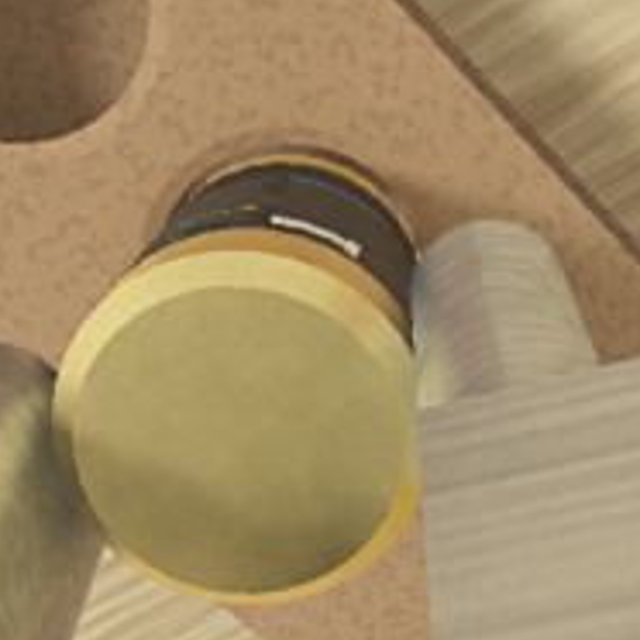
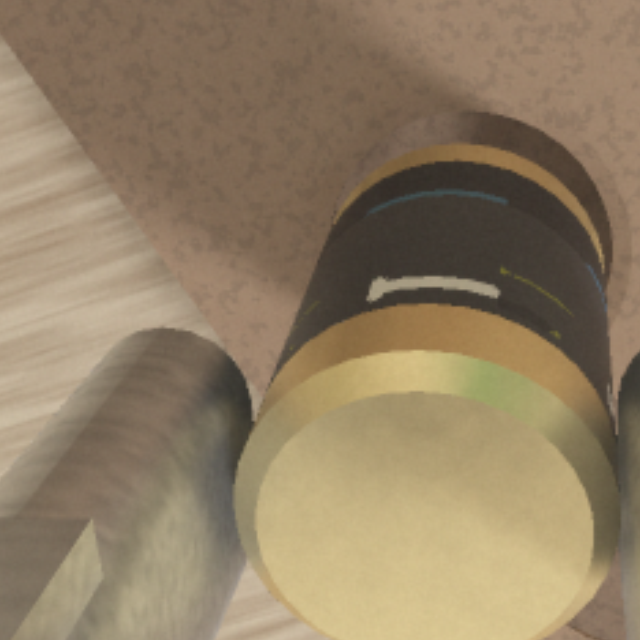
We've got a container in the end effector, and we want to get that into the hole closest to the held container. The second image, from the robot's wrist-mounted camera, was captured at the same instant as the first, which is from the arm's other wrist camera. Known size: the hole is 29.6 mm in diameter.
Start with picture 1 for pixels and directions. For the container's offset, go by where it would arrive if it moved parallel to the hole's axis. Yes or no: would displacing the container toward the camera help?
No
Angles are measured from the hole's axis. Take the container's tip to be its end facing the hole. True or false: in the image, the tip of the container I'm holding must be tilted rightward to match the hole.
False
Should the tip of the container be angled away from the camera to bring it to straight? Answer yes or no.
no
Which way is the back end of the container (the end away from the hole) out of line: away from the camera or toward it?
Toward it
